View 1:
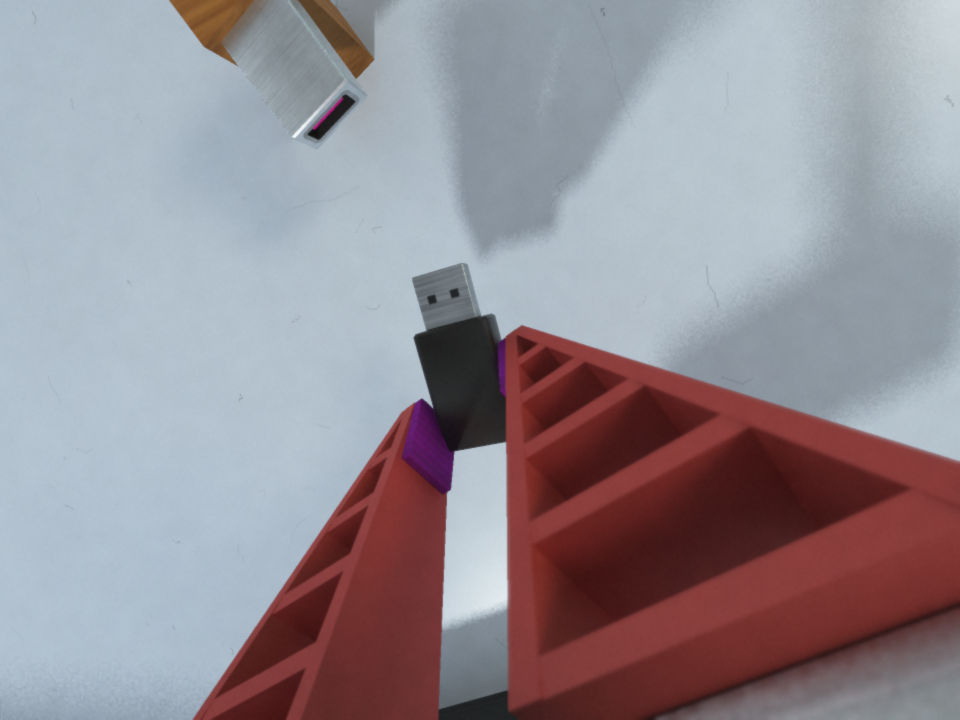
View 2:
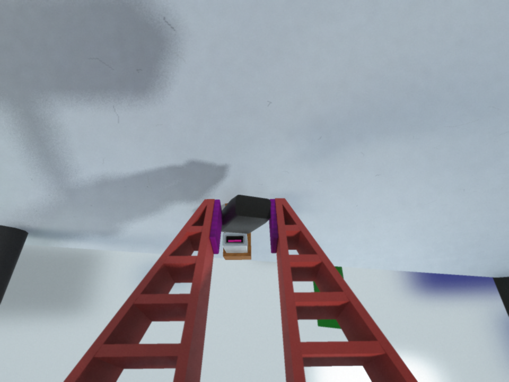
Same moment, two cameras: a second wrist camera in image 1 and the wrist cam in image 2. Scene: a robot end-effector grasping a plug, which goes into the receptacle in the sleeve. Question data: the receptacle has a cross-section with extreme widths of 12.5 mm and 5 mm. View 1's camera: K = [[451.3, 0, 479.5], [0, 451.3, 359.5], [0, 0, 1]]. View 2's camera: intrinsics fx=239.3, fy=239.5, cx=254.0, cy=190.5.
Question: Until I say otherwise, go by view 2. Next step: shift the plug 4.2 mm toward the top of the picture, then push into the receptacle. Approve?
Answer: Not yet. Swing the plug's rear end 22 degrees to the left, pivoting on its leading end. Then make that move, and push it straight in.

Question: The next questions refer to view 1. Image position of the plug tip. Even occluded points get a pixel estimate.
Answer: (439, 270)

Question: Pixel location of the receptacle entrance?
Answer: (331, 117)

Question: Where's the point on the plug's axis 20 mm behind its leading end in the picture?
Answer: (463, 358)

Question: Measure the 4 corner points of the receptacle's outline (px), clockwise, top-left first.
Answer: (345, 93), (356, 101), (319, 140), (306, 134)

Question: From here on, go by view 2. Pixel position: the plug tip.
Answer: (228, 228)

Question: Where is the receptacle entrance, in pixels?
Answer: (234, 239)

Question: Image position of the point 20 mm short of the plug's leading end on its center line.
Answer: (239, 219)

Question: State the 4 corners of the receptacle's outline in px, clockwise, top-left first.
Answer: (226, 236), (243, 235), (243, 242), (225, 242)

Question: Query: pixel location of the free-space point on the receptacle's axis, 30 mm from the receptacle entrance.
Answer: (230, 227)

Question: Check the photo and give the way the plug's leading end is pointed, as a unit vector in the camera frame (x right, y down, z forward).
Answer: [-0.37, 0.37, 0.85]

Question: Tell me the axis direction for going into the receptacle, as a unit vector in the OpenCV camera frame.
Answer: [0.00, 0.42, 0.91]

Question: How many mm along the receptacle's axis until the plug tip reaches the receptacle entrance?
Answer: 42.2 mm

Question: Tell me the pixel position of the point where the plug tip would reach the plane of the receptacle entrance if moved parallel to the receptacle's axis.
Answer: (234, 245)

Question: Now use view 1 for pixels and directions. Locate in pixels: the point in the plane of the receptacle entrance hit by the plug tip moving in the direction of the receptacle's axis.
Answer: (321, 111)
